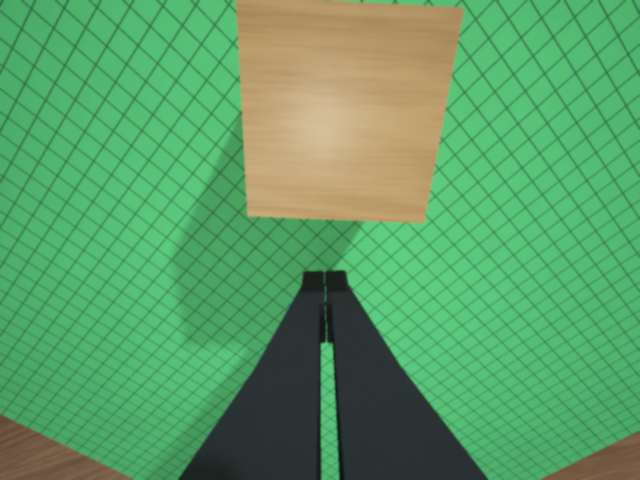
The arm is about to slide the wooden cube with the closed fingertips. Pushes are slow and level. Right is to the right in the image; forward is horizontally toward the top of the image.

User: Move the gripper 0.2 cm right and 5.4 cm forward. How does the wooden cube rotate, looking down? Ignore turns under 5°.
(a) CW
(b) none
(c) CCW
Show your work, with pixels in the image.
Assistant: The push goes from [325, 289] to [332, 169].
In the image, it goes mostly up.
The center of mass is at [337, 123].
The push's line passes through the center of mass.
Pushing up, through the center of mass, slides it with almost no turn.
Answer: b

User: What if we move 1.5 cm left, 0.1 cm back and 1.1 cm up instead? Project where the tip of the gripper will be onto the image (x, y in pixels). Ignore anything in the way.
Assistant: [290, 304]

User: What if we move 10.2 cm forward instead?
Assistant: [327, 19]

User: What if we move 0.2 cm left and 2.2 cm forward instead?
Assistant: [321, 245]
